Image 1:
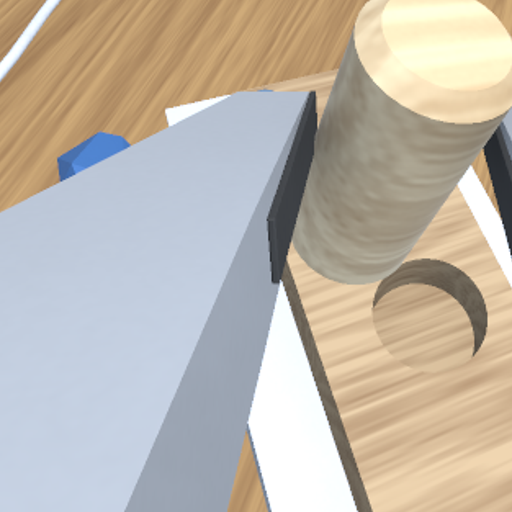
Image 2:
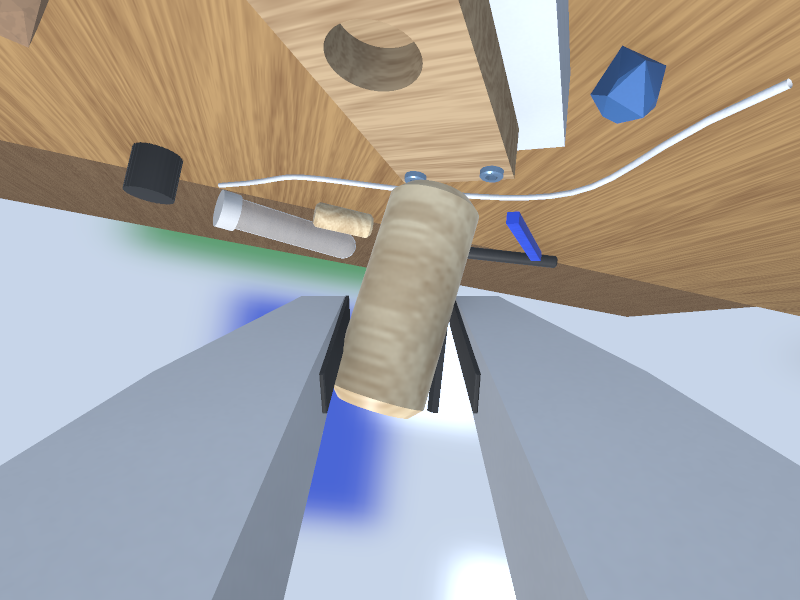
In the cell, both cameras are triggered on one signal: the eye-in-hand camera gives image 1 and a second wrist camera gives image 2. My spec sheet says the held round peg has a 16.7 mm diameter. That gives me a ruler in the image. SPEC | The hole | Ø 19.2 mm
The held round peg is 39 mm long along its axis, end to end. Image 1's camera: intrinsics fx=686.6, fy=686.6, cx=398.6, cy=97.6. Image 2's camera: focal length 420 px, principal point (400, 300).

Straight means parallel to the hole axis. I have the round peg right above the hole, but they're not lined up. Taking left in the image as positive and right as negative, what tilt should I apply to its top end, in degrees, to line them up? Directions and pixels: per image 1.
9°
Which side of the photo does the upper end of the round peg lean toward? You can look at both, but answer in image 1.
The right.
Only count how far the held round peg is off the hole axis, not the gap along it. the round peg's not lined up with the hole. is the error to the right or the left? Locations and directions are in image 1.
to the left
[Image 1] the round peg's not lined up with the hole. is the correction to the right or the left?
to the right
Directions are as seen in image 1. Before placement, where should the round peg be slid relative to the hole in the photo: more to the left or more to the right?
It should be slid more to the right.
